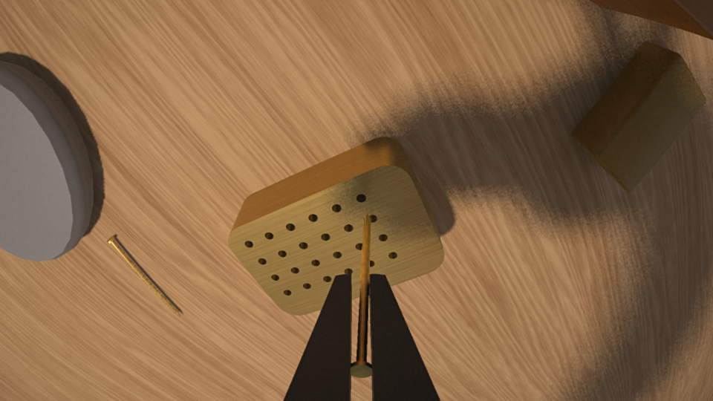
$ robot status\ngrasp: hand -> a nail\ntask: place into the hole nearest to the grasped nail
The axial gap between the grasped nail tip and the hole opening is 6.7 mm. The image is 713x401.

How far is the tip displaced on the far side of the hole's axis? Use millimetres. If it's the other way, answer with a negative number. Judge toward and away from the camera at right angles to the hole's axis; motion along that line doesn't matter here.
1.6

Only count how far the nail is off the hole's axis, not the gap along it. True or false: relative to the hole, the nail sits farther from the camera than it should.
True

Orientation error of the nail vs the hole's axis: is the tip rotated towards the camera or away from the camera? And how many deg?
0°

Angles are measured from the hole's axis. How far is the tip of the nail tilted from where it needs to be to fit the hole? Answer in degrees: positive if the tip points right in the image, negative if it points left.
+3°

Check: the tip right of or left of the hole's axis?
right

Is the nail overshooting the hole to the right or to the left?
right
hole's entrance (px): [361, 198]
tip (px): [367, 213]
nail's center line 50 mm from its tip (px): [362, 344]
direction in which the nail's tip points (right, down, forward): [0.04, -0.53, 0.85]
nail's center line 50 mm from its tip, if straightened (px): [373, 344]
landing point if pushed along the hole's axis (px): [366, 202]
